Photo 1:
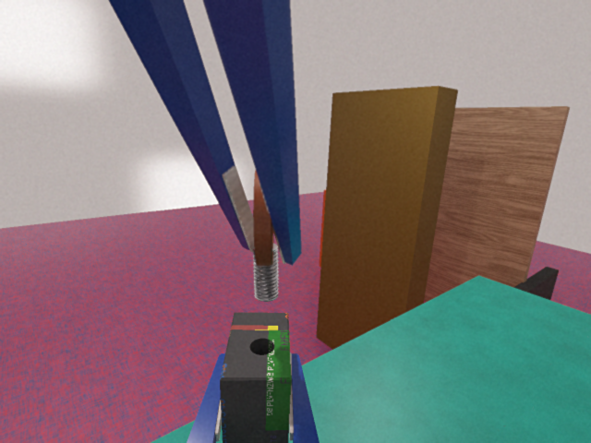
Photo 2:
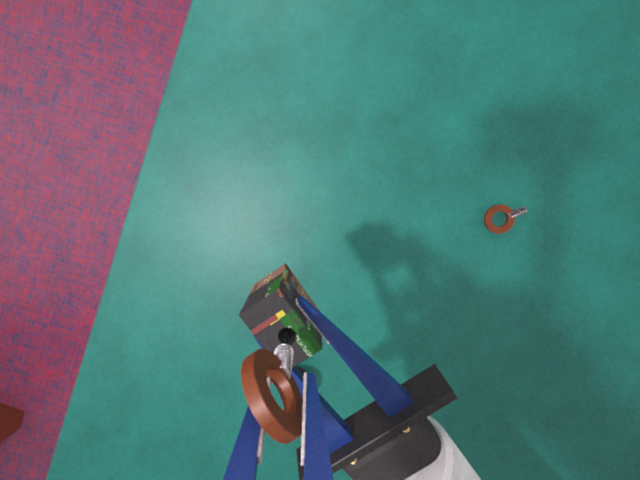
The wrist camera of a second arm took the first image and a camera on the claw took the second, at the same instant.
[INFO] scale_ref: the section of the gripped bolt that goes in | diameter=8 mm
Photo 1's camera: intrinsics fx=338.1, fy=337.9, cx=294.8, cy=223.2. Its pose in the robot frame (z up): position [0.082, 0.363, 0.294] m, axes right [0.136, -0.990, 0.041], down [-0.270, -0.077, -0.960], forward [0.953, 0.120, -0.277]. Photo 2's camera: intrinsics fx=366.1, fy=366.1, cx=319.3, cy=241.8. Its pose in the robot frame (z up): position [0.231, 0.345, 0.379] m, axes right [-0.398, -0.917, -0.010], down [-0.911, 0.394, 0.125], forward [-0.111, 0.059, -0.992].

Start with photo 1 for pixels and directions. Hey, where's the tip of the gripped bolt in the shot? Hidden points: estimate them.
[266, 295]

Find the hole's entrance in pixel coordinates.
[262, 346]

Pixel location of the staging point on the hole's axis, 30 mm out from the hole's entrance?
[263, 268]

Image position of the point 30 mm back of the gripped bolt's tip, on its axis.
[264, 208]

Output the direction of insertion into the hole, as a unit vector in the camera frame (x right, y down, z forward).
[-0.04, 0.94, 0.34]

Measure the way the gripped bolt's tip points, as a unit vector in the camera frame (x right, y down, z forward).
[-0.01, 0.95, 0.33]

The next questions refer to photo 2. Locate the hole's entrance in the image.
[287, 336]

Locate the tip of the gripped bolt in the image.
[284, 352]

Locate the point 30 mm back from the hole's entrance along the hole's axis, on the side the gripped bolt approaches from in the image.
[282, 371]

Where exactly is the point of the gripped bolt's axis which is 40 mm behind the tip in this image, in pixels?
[269, 418]

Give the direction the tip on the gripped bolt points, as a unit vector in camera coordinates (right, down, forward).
[0.01, -0.18, 0.98]

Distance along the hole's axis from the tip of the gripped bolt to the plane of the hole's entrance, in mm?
19 mm

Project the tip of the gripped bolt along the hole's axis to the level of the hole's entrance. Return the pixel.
[287, 332]

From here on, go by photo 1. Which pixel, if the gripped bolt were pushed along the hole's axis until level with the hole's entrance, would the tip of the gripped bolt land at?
[265, 343]

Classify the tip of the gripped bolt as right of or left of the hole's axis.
right

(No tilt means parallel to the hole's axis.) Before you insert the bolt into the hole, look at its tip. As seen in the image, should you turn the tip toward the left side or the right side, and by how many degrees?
The left side, 1.7 degrees

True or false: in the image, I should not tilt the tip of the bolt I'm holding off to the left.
False

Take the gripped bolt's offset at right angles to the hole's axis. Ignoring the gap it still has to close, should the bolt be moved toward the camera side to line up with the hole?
Yes

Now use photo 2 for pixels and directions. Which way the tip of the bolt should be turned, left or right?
It should be turned to the left.

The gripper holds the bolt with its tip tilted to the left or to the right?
The tip is tilted to the right.
